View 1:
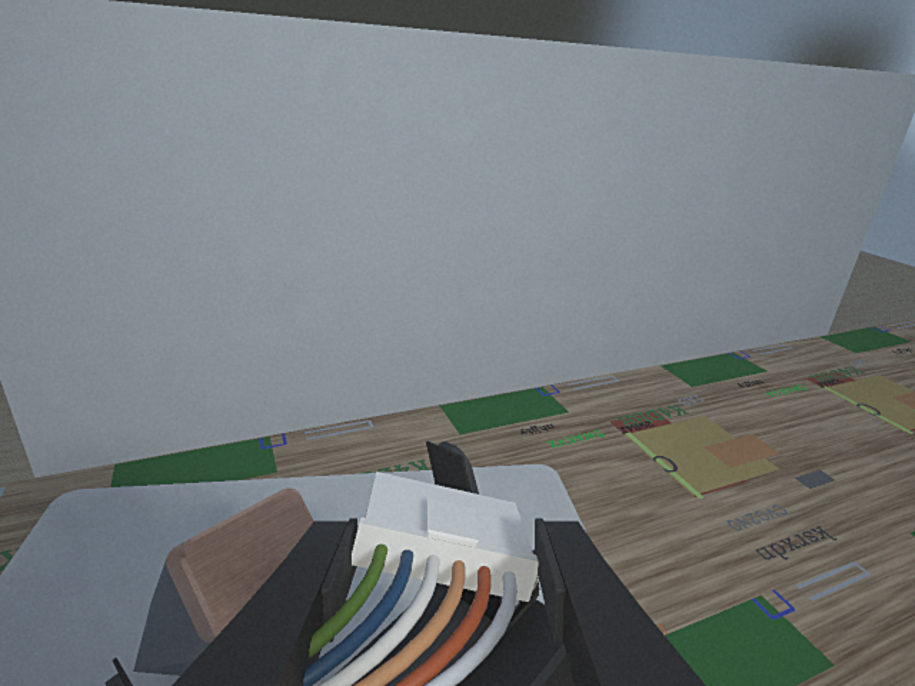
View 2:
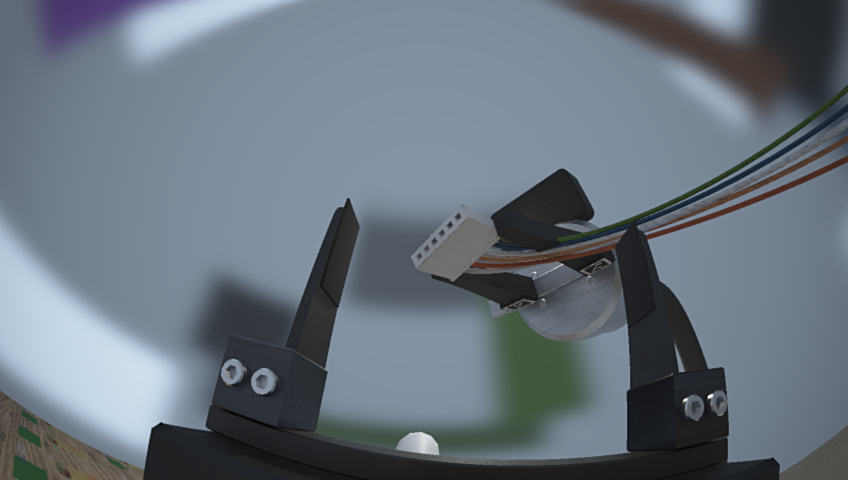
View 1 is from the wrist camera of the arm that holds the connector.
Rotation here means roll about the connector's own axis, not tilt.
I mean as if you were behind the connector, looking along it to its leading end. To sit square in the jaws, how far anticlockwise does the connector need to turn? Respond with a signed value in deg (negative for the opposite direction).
15

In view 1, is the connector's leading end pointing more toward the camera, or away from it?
away
